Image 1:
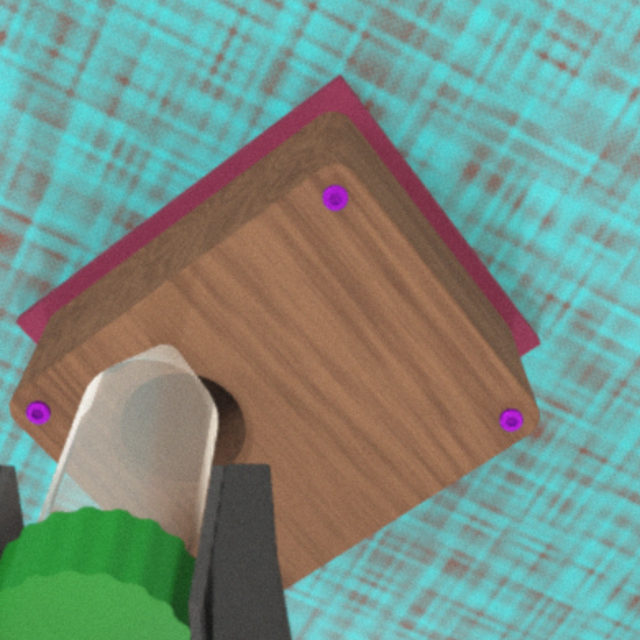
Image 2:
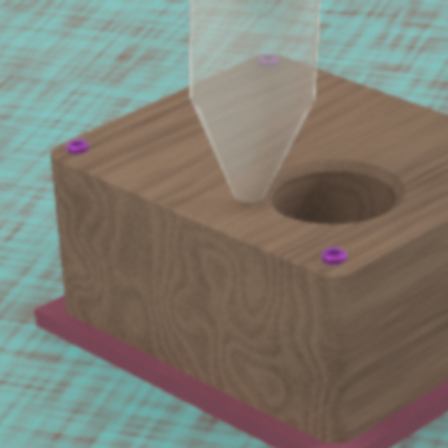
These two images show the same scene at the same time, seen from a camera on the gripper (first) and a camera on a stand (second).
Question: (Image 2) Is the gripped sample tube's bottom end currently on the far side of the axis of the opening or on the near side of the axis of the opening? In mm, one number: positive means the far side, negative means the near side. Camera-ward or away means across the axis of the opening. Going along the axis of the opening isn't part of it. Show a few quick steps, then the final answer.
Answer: Image 2: tip at [249, 195], opening at [334, 191]
Image 1: tip at [165, 358], opening at [182, 433]
Let g be the gap along the axis, d the offset away from image 2's camera, and s the offset to the right in image 2
s ≈ -16.5 mm
In image 2 it looks -0.6 mm out along the axis: 0.89 g + 0.45 d + 0.01 s = -0.6
In image 1 it looks -5.7 mm across the axis (right is positive): 1.0 d + 0.06 s = -5.7
Solving: g = 1.9 mm, d = -4.7 mm
Answer: -4.7
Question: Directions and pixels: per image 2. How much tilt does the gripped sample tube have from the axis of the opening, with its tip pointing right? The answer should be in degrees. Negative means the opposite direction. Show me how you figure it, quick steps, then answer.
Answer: Tip at [249, 195]
30 mm back along its center line: [253, 49]
If it were straight, that would be at [243, 48]
The difference has a component of 10.1 px right
At about 5.42 px/mm, that's 10.1 / 5.42 = 1.9 mm
Its tail end leans asin(1.9 / 30) = 4° that way, so its tip points left
Answer: -4
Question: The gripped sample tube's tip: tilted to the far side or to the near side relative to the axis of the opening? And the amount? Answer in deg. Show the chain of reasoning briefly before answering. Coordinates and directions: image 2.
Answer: Tip at [249, 195]
30 mm back along its center line: [253, 49]
If it were straight, that would be at [243, 48]
The difference has a component of 1.0 px to the near side
At about 2.17 px/mm, that's 1.0 / 2.17 = 0.5 mm
Its tail end leans asin(0.5 / 30) = 1° that way, so its tip points to the far side
Answer: 1° to the far side
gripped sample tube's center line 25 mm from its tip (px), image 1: [145, 431]
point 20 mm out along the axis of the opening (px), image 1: [171, 488]
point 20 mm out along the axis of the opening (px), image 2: [333, 95]
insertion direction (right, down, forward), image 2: [0.03, 0.81, 0.59]
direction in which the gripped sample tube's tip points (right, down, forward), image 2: [-0.03, 0.80, 0.60]
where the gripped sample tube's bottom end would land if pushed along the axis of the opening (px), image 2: [249, 204]
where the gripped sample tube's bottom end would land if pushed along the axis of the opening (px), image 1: [166, 353]
